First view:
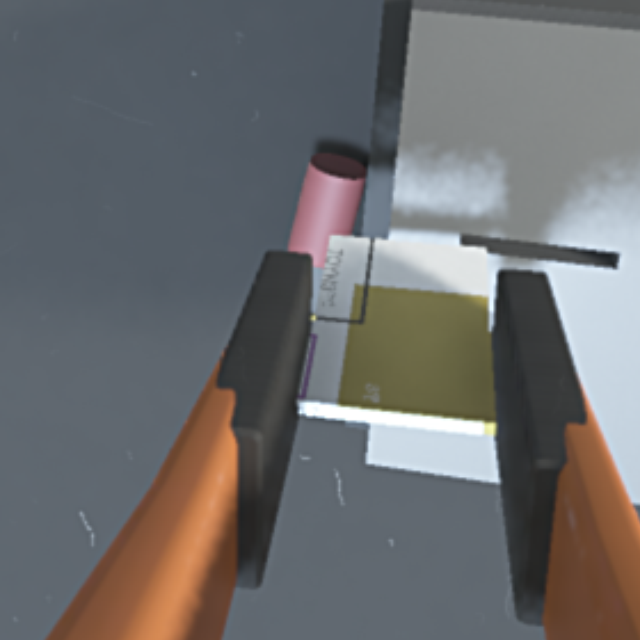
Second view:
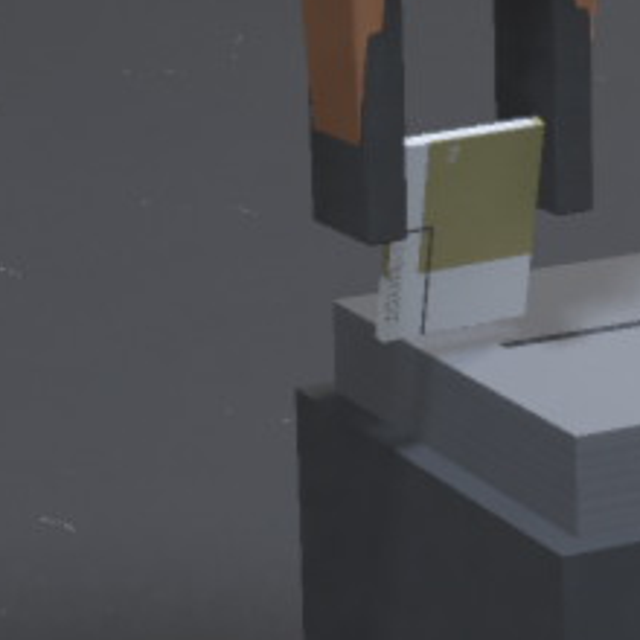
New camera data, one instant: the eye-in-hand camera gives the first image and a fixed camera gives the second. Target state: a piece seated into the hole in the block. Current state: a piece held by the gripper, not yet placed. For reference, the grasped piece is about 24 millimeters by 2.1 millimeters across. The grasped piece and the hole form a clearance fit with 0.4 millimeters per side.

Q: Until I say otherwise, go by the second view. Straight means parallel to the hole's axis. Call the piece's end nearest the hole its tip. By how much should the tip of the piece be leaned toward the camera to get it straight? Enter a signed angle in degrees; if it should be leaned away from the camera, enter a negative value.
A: 13°
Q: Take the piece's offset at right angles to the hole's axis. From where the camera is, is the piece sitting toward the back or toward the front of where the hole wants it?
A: front
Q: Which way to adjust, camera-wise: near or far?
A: Far.
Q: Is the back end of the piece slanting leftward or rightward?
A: It slants rightward.
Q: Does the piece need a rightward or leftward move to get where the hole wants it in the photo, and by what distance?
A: Rightward, 18.6 mm
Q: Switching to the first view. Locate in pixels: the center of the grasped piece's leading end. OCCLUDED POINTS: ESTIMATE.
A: (407, 246)
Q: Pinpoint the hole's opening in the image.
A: (538, 251)
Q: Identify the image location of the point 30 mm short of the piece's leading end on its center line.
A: (395, 405)
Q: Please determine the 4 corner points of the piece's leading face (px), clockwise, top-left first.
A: (330, 234), (486, 247), (484, 257), (330, 244)
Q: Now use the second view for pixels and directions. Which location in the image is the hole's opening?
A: (575, 334)
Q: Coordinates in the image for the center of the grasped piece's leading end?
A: (450, 326)
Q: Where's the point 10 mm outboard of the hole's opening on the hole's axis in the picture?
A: (574, 270)
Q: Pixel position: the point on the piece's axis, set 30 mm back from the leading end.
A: (467, 143)
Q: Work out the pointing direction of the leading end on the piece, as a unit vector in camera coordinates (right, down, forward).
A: [-0.10, 0.91, 0.41]
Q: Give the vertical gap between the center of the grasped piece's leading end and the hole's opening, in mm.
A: 4.2 mm
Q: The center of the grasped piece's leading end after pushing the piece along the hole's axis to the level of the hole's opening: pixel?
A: (451, 353)
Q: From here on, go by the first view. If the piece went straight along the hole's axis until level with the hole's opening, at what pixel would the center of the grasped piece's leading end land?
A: (407, 234)
